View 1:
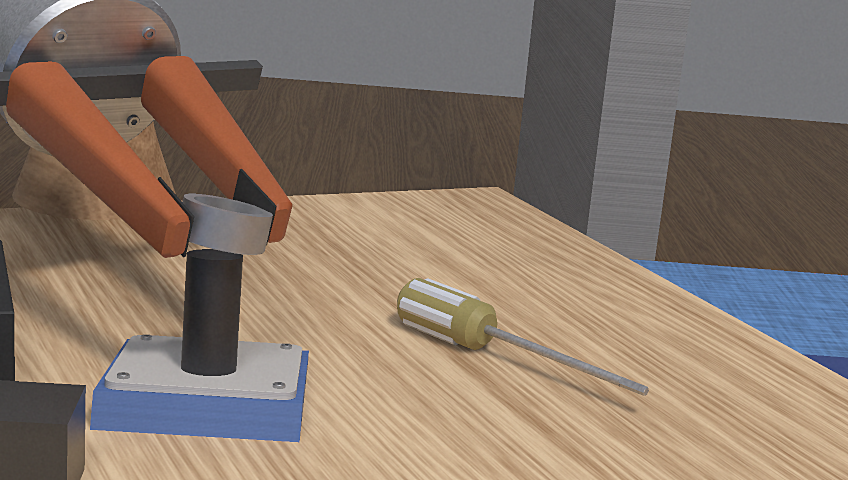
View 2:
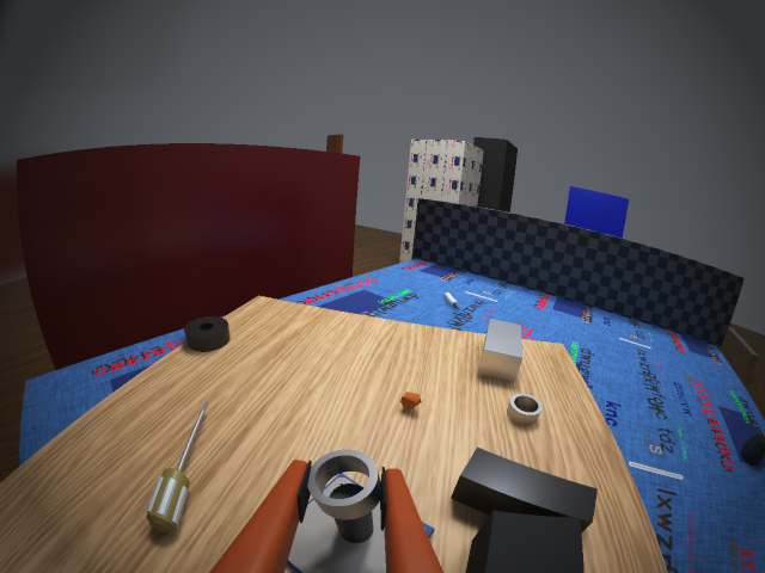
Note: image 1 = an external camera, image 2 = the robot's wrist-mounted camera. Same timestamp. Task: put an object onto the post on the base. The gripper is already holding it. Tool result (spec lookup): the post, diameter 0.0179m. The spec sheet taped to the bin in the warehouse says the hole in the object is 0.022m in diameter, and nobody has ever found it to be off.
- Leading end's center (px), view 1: (220,242)
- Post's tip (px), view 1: (214,254)
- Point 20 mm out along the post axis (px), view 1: (218,192)
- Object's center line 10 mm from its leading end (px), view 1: (227,212)
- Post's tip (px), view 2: (349,500)
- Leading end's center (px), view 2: (348,491)
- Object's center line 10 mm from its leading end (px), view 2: (343,479)
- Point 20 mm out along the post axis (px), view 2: (344,479)
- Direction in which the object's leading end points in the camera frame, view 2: [0.12, 0.93, 0.34]
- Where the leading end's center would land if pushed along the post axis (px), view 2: (349,495)
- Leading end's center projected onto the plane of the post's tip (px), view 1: (219,256)
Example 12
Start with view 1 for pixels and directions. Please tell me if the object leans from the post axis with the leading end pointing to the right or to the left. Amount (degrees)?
Left, 9°
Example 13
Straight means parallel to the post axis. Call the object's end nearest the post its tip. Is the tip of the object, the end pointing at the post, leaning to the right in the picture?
No
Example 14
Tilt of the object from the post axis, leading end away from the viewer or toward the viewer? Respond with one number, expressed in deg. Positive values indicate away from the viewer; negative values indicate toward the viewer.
0
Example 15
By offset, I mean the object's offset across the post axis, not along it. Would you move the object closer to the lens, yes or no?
No
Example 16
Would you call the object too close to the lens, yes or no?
Yes
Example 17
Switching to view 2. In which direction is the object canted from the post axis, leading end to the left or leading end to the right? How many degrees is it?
Right, 7°
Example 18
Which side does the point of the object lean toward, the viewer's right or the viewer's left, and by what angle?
The viewer's right, 7°
